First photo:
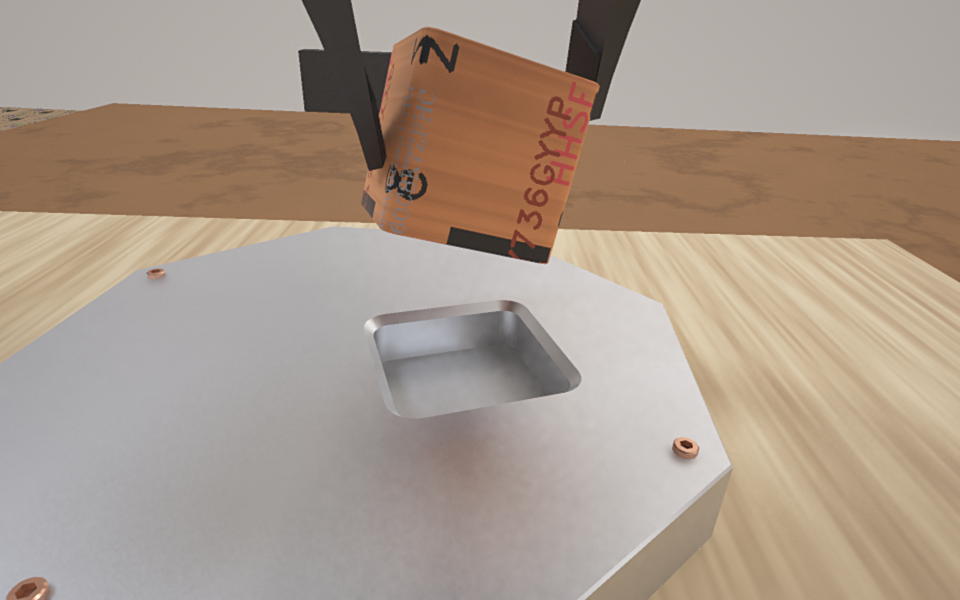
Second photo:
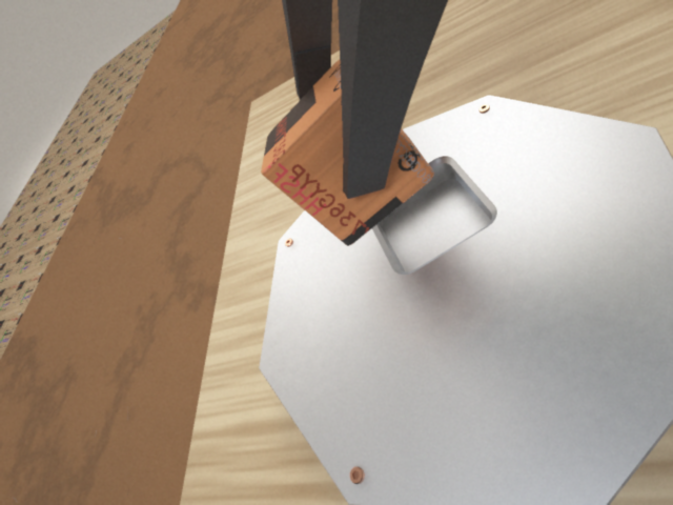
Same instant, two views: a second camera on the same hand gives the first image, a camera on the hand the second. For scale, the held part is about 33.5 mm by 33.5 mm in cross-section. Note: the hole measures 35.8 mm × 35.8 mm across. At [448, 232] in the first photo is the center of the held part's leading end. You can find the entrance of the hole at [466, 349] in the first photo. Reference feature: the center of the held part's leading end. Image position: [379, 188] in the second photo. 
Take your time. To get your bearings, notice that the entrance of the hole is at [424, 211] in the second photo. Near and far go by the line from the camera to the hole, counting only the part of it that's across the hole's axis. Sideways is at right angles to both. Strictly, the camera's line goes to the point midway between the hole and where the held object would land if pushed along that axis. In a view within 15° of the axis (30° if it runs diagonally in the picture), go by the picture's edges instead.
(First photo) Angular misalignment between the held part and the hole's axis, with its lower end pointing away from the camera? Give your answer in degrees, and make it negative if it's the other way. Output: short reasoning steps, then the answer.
If it were straight, the held part would be seen about 69° from end-on
It's seen about 82° from end-on
Its back end leans 82 - 69 = 13° away from the camera, so its lower end points towards the camera
So: -13
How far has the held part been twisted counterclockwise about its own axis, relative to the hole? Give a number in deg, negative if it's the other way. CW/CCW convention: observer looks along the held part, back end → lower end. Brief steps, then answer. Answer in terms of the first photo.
Across its lower end, its midline runs from [368, 215] to [521, 247]
Matched to the hole, that would run from [369, 215] to [520, 247]
So it's rolled about 2° clockwise
So: -2
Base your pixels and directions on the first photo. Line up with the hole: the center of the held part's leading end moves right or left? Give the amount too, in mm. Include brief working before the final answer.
Lower end at [448, 232], hole at [466, 349]
Gap along the axis ≈ 23.9 mm
Pushed straight in, it lands at [448, 331]
Its miss has a component of 18.1 px left
Scale that way ≈ 4.54 px/mm
Offset = 18.1 / 4.54 = 4.0 mm
So: right, 4.0 mm
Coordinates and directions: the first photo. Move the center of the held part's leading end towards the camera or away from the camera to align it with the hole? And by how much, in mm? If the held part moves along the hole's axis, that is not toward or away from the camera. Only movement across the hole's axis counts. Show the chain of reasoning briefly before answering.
The first photo: lower end at [448, 232], hole at [466, 349]
The second photo: lower end at [379, 188], hole at [424, 211]
Let g be the gap along the axis, d the offset away from the first photo's camera, and s the offset to the right in the first photo
s ≈ -4.0 mm
In the first photo it looks 24.0 mm out along the axis: 0.84 g + 0.54 d + 0.01 s = 24.0
In the second photo it looks -8.1 mm across the axis (right is positive): -0.97 d + 0.25 s = -8.1
Solving: g = 23.9 mm, d = 7.3 mm
So: towards, 7.3 mm
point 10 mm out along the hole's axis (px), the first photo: [467, 308]
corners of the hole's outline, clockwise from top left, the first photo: [370, 319], [514, 301], [578, 383], [399, 414]
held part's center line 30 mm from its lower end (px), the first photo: [485, 83]
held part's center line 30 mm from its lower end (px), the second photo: [312, 121]
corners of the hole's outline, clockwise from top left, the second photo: [367, 208], [444, 156], [495, 216], [401, 273]
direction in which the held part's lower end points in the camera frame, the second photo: [0.68, 0.56, 0.47]
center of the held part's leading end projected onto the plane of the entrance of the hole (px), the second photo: [407, 227]
